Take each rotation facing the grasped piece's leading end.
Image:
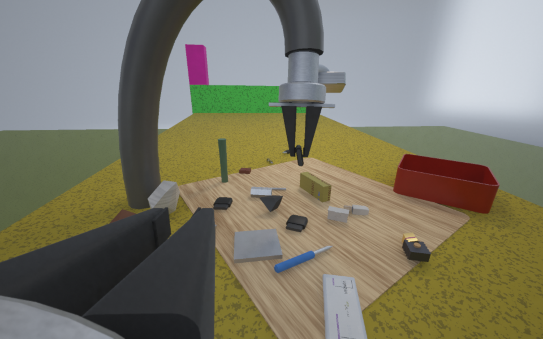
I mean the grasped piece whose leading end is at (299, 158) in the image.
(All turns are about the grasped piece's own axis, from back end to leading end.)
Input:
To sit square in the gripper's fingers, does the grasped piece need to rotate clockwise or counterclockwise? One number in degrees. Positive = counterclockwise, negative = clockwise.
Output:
-11

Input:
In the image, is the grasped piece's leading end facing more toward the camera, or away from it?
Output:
toward
